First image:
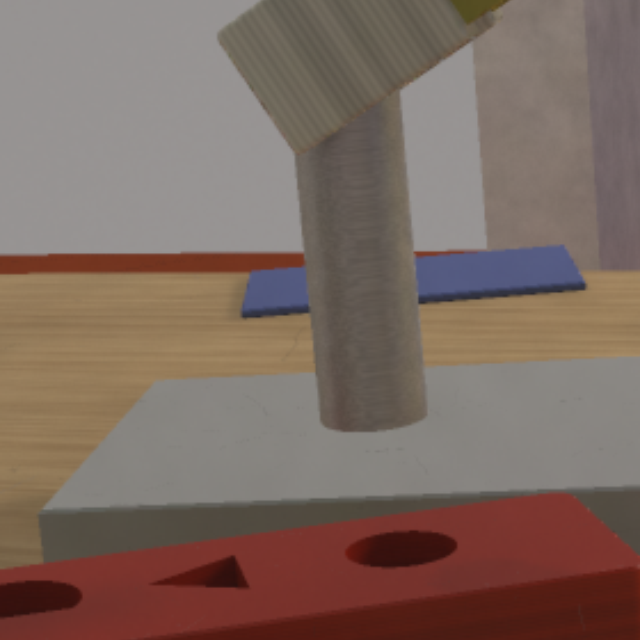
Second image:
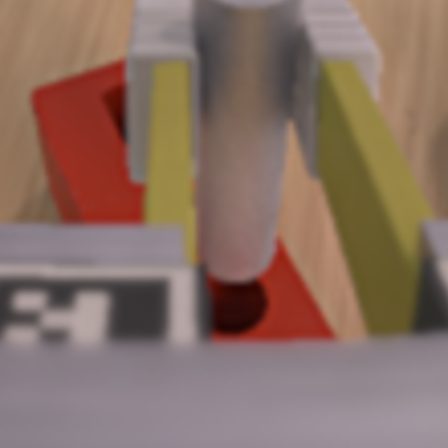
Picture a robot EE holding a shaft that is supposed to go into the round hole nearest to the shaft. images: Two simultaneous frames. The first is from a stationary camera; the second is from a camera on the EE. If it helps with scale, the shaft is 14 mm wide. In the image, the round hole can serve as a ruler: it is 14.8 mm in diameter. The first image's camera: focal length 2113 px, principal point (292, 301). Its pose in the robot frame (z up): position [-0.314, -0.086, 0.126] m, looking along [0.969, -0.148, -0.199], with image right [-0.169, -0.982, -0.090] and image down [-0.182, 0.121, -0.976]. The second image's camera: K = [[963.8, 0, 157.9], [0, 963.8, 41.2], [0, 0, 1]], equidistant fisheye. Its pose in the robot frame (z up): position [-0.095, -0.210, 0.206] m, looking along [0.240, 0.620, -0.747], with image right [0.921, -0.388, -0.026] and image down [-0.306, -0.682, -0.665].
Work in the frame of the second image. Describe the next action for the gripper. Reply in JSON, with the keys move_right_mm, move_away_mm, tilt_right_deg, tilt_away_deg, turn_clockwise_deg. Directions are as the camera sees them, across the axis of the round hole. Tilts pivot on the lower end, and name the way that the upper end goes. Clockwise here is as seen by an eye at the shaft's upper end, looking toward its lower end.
{"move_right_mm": -0.1, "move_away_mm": -2.2, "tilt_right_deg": 1, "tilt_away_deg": 0, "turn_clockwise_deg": 0}
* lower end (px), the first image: (374, 416)
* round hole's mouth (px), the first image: (401, 548)
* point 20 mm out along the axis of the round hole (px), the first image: (388, 401)
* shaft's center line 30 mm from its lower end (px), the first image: (353, 189)
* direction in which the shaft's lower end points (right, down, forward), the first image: [0.10, 0.97, 0.21]
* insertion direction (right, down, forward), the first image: [0.09, 0.98, 0.20]
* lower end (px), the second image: (235, 246)
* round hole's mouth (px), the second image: (230, 301)
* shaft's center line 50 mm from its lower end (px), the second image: (245, 64)
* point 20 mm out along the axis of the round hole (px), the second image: (234, 251)
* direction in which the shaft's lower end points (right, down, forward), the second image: [0.04, 0.67, 0.74]
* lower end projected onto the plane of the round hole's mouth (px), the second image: (231, 291)
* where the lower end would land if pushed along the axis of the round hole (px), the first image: (385, 548)
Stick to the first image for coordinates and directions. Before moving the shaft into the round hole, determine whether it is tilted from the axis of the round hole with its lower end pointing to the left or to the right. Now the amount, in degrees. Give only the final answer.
right, 0.4°
